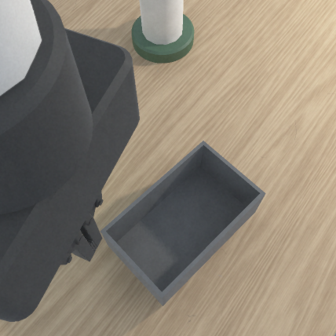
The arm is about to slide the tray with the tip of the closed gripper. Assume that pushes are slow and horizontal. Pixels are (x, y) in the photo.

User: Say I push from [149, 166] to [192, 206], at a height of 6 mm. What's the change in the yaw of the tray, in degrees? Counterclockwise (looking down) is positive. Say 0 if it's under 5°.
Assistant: -14
